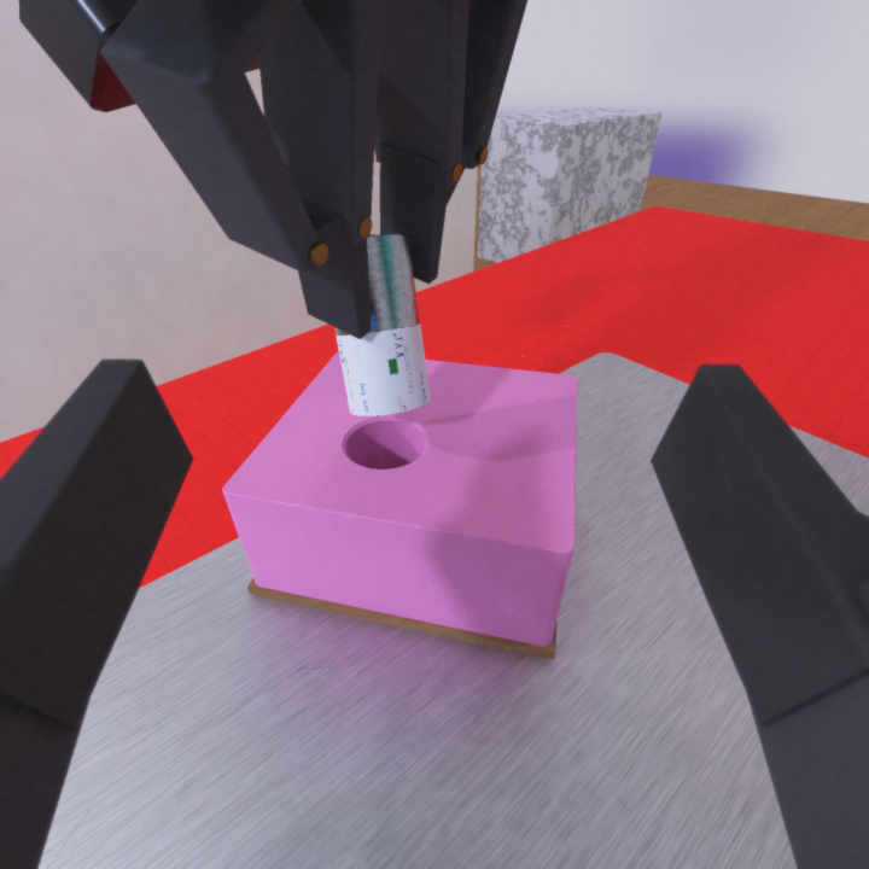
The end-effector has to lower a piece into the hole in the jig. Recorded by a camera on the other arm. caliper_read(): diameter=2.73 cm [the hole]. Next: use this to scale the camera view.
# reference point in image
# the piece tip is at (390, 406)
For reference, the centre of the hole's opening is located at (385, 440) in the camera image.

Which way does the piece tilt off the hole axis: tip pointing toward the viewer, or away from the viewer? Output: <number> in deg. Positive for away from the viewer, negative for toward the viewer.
-22

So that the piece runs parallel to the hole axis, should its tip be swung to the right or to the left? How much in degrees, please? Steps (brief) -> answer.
Tip at (390, 406)
30 mm back along its center line: (375, 311)
If it were straight, that would be at (384, 318)
The difference has a component of 8.3 px to the left
At about 3.41 px/mm, that's 8.3 / 3.41 = 2.4 mm
Its top leans asin(2.4 / 30) = 5° that way, so its tip points to the right
Answer: Left, 5 degrees

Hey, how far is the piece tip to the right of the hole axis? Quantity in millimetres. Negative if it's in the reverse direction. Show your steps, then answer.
Tip at (390, 406), hole at (385, 440)
Gap along the axis ≈ 13.8 mm
Pushed straight in, it lands at (393, 440)
Its miss has a component of 7.3 px to the right
Scale that way ≈ 2.98 px/mm
Offset = 7.3 / 2.98 = 2.4 mm
Answer: 2.4

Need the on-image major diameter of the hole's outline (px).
81 px

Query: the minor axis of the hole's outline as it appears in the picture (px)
49 px

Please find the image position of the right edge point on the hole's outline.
(425, 437)

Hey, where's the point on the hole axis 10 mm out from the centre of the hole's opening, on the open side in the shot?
(383, 416)

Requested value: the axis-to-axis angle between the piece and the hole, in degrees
23 degrees
